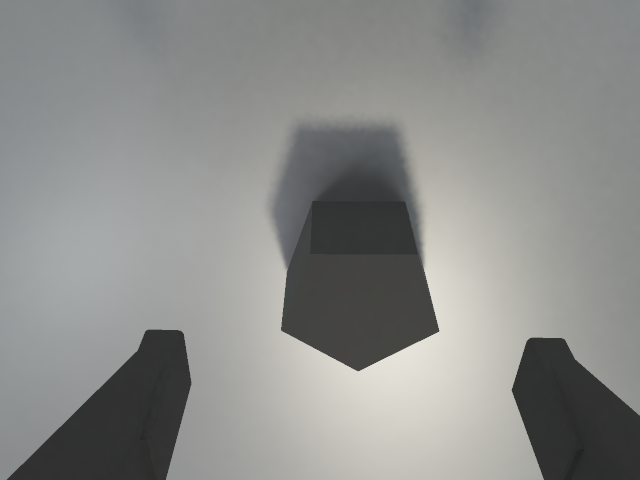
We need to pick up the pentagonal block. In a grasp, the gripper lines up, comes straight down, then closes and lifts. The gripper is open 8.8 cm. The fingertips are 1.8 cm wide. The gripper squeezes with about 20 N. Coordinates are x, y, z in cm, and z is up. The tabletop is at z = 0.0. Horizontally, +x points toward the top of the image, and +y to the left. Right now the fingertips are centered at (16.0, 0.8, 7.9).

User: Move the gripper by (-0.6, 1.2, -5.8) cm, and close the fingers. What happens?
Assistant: It's held firmly, and lifts cleanly.

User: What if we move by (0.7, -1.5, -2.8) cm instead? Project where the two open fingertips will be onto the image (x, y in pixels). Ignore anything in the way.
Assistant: (253, 274) and (544, 280)
